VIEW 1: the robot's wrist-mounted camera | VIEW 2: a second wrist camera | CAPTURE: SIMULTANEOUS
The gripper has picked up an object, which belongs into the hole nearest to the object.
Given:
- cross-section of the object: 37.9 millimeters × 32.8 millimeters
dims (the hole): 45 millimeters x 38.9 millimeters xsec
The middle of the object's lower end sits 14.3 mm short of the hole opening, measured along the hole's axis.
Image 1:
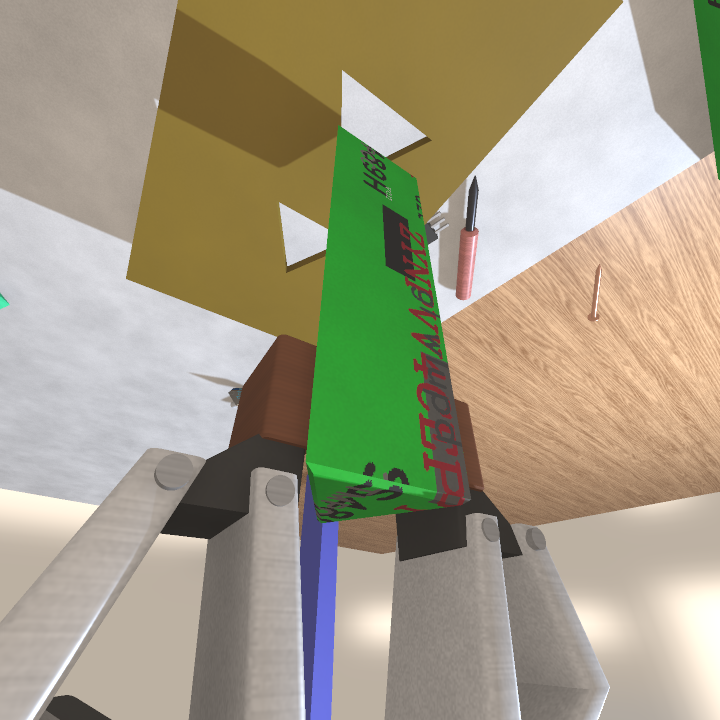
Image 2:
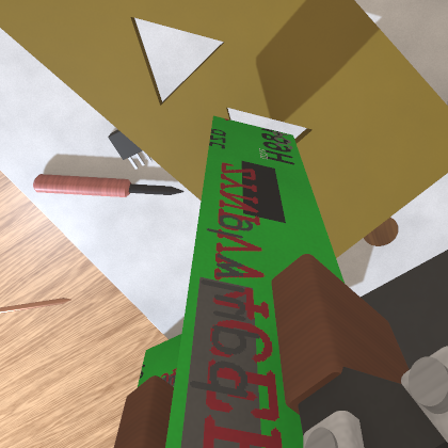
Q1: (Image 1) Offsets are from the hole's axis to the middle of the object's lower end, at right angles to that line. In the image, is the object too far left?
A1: Yes

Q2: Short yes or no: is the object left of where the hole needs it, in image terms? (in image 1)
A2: Yes

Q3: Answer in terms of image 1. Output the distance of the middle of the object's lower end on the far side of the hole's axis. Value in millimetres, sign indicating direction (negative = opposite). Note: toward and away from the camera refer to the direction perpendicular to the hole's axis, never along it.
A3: 8.9

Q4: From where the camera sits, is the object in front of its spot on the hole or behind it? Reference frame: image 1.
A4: behind

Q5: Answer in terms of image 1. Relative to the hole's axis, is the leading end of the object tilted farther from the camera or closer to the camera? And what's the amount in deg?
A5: 0.0°

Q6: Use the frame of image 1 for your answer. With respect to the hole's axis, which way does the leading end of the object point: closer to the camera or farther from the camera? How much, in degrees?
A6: 0.0°

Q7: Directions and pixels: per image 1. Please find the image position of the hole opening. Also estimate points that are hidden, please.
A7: [371, 136]

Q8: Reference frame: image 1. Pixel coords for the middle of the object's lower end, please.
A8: [364, 174]

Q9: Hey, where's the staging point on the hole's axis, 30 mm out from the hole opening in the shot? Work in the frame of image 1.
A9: [372, 171]

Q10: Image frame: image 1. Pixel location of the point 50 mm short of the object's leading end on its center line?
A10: [364, 248]

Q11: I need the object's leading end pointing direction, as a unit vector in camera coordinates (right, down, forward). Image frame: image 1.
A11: [0.01, -0.80, 0.60]

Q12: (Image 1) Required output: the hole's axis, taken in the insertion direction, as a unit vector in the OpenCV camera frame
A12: [0.01, -0.80, 0.60]

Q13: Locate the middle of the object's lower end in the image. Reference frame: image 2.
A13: [247, 145]

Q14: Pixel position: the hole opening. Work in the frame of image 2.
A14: [262, 141]

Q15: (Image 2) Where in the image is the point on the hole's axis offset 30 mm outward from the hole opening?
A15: [267, 171]

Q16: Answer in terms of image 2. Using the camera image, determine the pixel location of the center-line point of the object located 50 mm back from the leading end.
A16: [251, 208]

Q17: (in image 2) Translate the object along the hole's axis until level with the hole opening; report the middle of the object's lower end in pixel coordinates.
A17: [246, 133]

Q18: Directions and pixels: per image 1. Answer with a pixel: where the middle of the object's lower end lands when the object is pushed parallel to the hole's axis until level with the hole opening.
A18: [364, 158]
